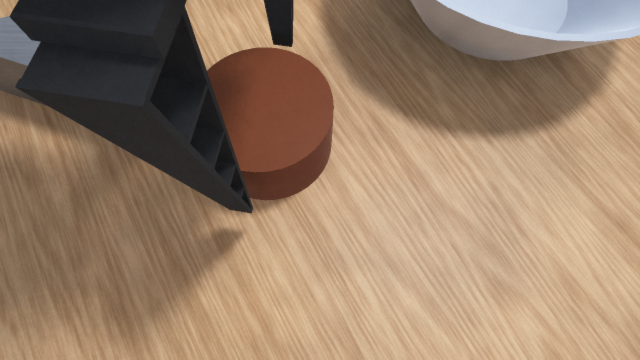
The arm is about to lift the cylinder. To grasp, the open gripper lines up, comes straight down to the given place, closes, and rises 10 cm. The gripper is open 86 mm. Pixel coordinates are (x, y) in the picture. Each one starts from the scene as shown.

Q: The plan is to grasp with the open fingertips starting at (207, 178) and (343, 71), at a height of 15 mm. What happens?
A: It's held firmly, and lifts cleanly.

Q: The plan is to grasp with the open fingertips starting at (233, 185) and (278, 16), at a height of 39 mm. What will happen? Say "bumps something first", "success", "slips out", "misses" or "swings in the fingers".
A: misses

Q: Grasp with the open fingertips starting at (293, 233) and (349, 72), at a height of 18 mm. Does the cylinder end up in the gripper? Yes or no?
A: No
